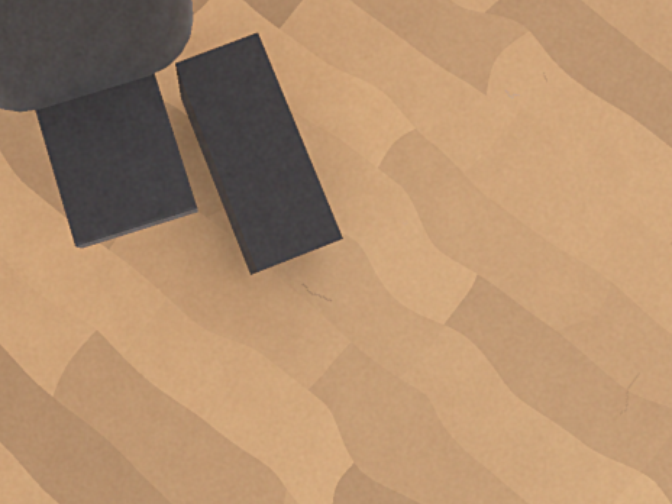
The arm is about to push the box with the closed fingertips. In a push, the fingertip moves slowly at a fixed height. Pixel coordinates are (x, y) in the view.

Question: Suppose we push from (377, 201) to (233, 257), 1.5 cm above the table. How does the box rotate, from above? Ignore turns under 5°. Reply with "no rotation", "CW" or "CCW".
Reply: CW
